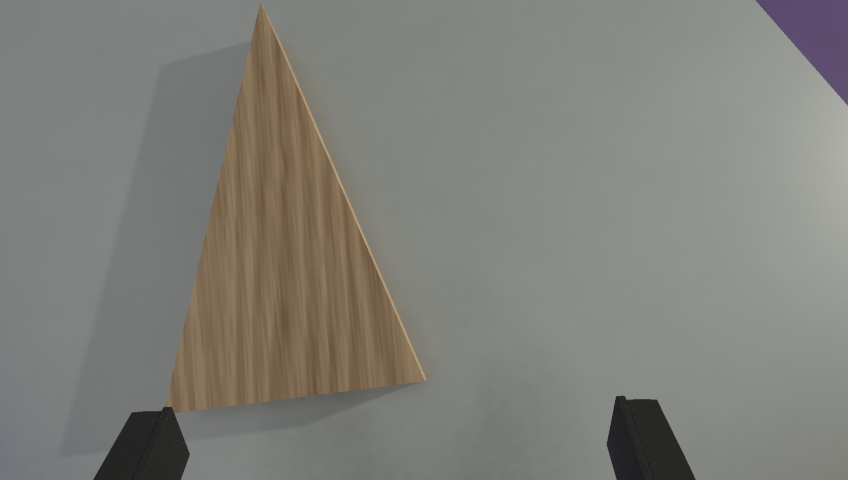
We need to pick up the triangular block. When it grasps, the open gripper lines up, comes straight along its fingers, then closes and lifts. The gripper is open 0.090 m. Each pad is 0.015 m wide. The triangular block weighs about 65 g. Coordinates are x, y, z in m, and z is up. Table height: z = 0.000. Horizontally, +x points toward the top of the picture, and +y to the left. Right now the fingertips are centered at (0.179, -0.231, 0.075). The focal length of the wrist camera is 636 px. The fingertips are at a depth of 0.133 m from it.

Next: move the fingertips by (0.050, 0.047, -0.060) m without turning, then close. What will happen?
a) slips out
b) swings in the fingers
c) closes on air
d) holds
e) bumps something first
d
